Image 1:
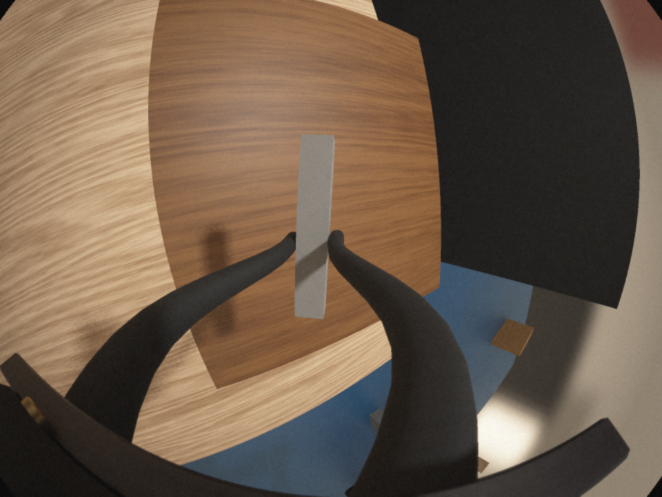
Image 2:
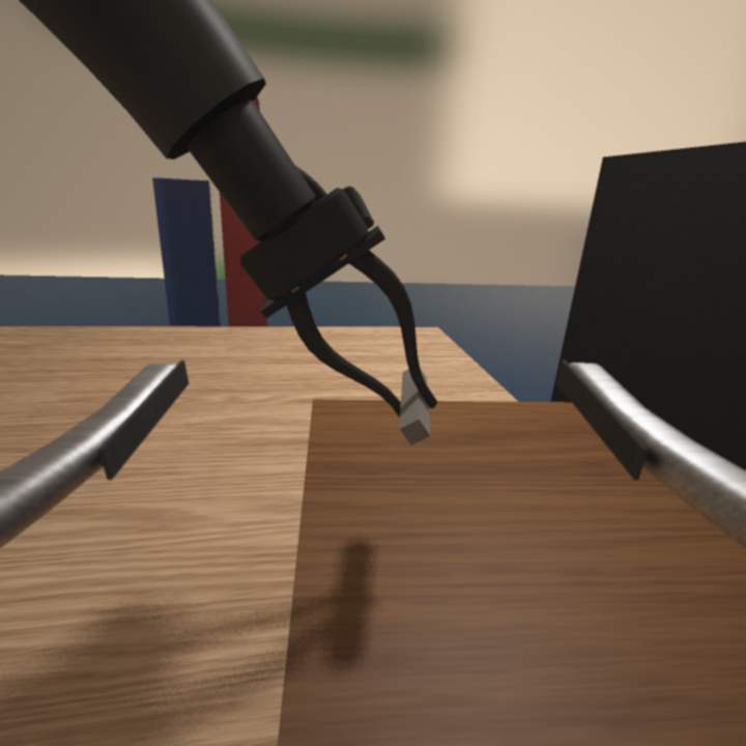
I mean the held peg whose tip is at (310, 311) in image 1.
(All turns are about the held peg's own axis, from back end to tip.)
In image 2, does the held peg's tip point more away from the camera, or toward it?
Toward
